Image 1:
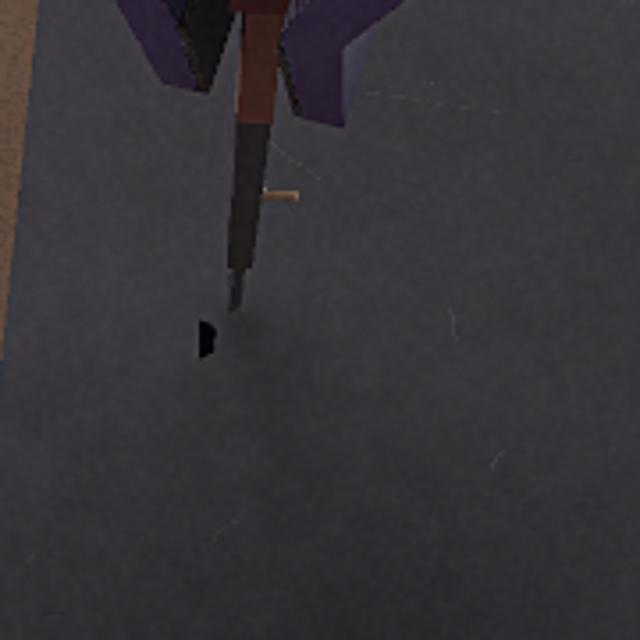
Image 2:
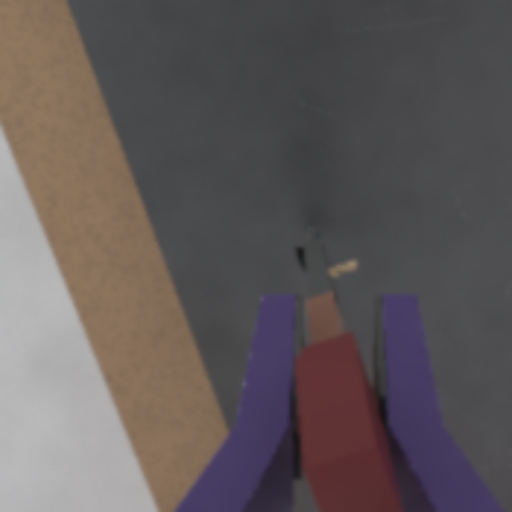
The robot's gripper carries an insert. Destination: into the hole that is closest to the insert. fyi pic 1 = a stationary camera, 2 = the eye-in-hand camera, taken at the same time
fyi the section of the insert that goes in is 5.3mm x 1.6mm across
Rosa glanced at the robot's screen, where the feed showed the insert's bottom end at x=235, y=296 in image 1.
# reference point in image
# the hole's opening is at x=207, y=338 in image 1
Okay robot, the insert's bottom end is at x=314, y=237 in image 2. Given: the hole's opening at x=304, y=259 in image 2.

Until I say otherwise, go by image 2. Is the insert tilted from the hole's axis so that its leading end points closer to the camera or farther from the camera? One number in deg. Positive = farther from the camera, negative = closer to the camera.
4
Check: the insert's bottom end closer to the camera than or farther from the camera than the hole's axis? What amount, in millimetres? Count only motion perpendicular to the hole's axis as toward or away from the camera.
6 mm closer
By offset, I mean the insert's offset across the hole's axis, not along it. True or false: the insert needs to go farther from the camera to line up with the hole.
True
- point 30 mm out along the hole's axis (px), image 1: x=198, y=208
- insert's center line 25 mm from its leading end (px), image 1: x=246, y=181
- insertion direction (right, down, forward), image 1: [-0.01, 0.62, 0.79]
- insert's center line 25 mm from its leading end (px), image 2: x=321, y=281
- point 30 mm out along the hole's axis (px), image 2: x=299, y=326
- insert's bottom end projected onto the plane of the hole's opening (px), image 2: x=314, y=232
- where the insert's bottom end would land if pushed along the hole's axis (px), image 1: x=235, y=307
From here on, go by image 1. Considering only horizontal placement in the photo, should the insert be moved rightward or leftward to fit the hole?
It should be moved leftward.
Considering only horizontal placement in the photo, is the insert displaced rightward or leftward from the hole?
It's displaced rightward.
